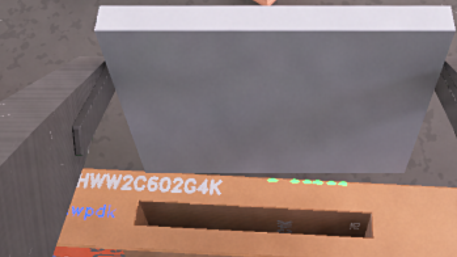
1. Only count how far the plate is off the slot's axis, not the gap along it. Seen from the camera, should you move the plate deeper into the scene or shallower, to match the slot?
Shallower

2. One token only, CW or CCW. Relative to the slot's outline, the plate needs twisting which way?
CW

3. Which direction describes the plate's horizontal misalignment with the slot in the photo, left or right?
Right

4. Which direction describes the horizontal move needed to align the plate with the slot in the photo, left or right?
Left
